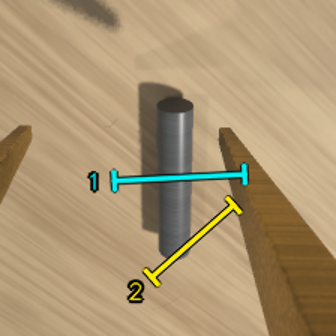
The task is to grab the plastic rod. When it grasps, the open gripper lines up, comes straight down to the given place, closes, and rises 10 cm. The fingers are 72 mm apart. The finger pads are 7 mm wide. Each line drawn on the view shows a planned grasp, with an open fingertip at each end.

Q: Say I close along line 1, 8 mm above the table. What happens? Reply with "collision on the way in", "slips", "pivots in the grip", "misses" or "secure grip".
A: secure grip
